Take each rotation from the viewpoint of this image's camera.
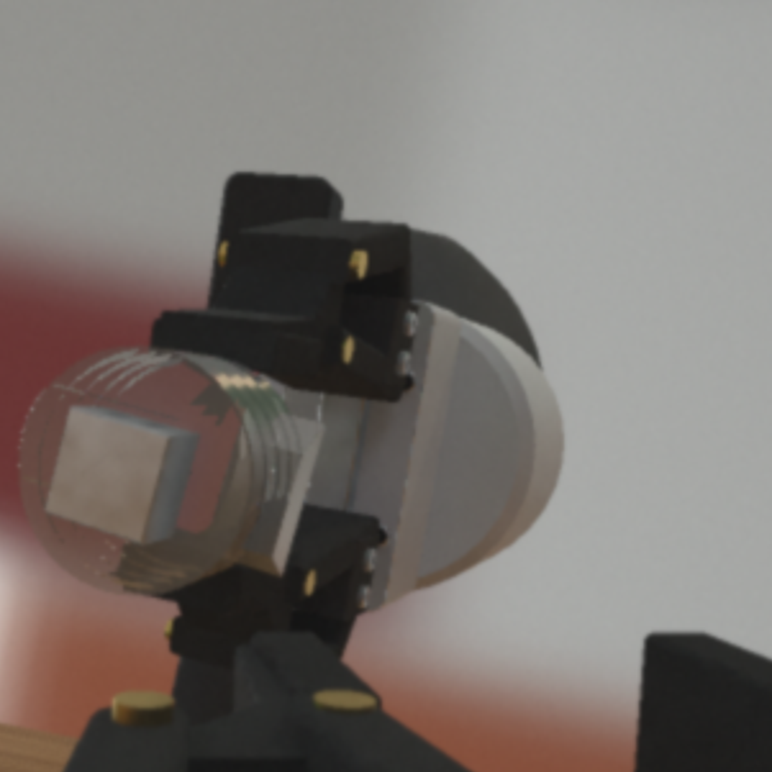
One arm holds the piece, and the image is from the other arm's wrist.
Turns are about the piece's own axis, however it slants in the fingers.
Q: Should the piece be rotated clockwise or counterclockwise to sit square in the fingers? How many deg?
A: 7° counterclockwise
